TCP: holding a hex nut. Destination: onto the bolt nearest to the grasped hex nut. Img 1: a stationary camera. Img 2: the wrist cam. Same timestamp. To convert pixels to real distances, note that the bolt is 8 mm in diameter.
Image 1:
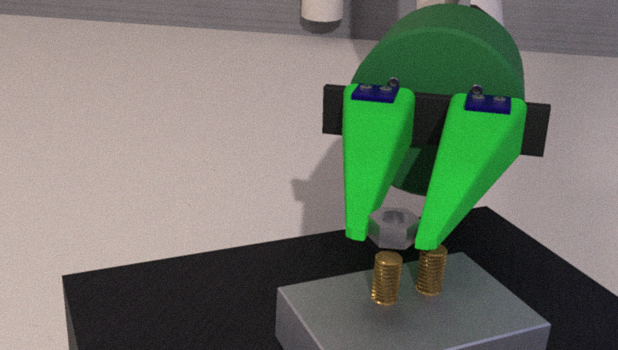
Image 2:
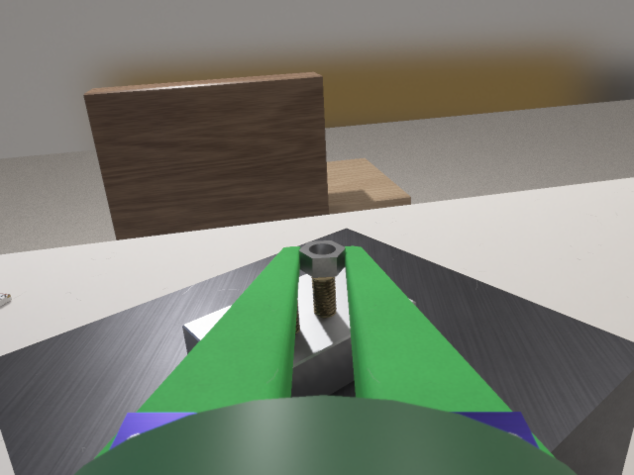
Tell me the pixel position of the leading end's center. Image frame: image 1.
(392, 238)
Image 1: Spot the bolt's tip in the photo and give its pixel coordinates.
(389, 257)
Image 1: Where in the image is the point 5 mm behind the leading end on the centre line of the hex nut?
(393, 222)
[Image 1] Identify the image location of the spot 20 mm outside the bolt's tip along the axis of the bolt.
(396, 194)
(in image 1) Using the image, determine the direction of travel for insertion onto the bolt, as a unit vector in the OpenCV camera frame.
[-0.06, 0.91, 0.40]
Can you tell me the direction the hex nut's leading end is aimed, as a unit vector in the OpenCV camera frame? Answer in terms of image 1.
[-0.02, 0.92, 0.40]
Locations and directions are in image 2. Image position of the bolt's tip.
(323, 275)
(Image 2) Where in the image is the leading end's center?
(322, 268)
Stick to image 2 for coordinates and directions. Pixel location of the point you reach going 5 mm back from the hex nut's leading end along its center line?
(322, 254)
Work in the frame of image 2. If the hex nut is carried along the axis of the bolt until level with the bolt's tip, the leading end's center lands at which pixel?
(323, 280)
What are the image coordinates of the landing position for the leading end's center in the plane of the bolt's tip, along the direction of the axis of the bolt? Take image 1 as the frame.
(391, 251)
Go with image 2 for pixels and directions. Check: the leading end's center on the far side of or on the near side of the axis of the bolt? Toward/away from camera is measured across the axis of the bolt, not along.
near side
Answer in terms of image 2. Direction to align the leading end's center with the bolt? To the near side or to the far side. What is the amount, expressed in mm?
3.5 mm to the far side
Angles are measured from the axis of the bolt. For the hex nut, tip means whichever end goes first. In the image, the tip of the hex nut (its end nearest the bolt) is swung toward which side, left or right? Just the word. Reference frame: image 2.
left
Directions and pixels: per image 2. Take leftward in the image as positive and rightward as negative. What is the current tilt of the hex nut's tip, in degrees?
2°
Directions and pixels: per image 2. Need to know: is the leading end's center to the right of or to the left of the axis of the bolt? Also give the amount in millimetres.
0.1 mm left
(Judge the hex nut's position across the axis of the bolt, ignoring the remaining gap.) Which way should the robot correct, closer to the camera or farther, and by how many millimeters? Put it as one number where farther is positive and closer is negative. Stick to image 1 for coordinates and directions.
-3.5 mm
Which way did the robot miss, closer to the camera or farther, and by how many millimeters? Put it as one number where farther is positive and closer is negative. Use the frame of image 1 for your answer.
+3.5 mm
